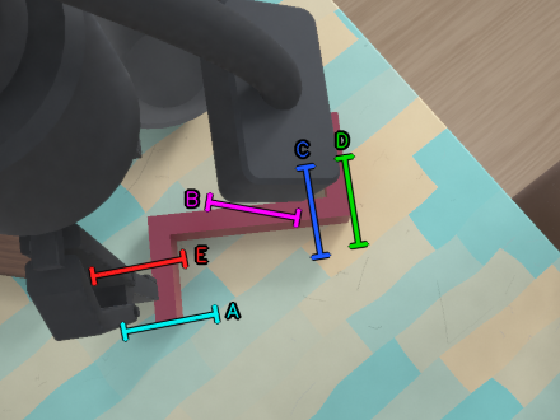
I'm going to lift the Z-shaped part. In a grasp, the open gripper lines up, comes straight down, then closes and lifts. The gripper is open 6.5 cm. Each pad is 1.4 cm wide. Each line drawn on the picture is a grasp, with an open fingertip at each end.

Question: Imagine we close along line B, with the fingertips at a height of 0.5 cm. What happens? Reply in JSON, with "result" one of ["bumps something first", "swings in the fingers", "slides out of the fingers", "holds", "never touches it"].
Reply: {"result": "bumps something first"}
